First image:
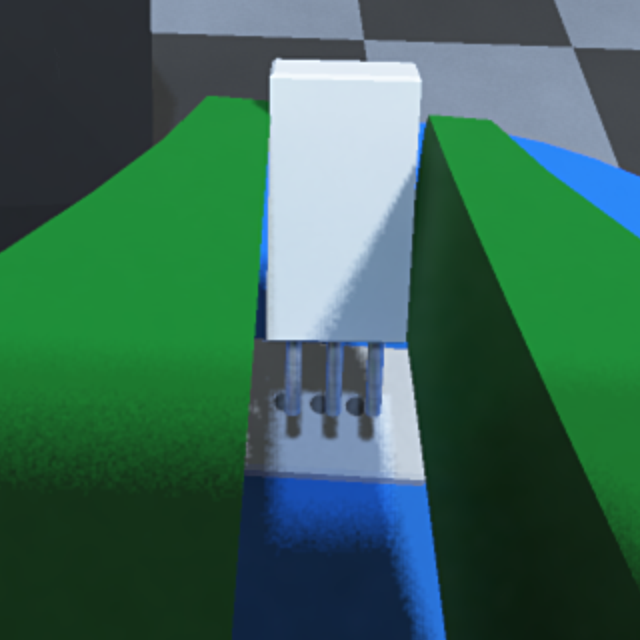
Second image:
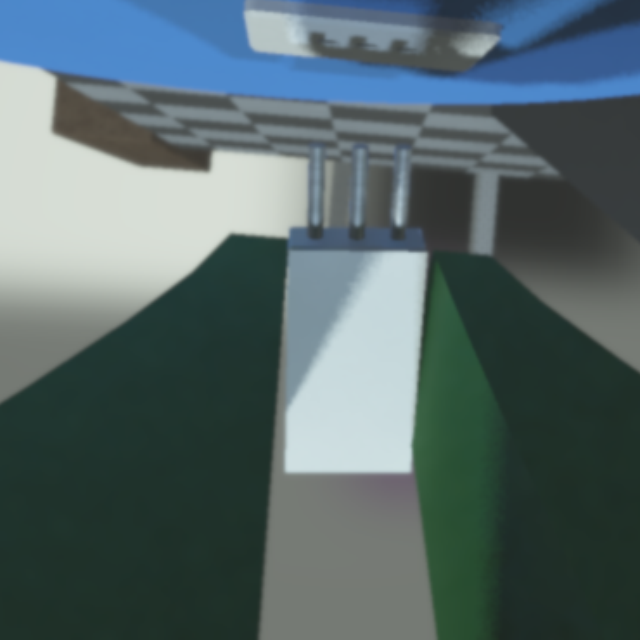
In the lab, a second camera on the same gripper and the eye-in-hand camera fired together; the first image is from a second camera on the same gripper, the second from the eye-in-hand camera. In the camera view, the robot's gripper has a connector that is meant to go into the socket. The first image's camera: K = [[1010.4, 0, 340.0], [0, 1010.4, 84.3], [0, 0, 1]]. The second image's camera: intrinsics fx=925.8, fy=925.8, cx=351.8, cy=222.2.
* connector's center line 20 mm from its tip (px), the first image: (340, 199)
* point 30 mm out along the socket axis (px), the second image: (337, 386)
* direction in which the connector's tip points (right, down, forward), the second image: [0.04, -0.92, -0.40]
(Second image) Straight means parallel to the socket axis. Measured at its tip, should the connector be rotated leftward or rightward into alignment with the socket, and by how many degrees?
Rightward, 2°
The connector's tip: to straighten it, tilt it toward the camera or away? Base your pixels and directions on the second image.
Away, by 25°.
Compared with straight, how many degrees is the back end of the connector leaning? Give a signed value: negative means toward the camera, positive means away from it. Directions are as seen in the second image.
+25°
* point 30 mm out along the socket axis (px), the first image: (358, 199)
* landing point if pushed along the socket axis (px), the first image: (322, 466)
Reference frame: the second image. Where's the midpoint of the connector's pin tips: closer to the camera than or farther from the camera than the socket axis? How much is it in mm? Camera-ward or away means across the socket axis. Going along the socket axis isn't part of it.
6.5 mm closer
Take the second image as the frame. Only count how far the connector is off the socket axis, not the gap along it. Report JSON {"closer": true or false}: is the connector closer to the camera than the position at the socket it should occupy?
{"closer": true}
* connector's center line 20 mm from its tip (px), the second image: (351, 358)
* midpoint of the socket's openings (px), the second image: (366, 46)
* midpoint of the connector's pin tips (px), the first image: (332, 411)
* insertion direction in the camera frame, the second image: [0.08, -1.00, 0.03]
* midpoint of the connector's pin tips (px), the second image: (360, 146)
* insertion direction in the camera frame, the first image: [-0.11, 0.74, 0.66]
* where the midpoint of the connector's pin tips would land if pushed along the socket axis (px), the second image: (370, 29)
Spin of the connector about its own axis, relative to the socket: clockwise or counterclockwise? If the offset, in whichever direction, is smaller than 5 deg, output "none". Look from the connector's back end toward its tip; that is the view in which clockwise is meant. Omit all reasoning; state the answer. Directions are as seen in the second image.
none
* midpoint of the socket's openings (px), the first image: (320, 403)
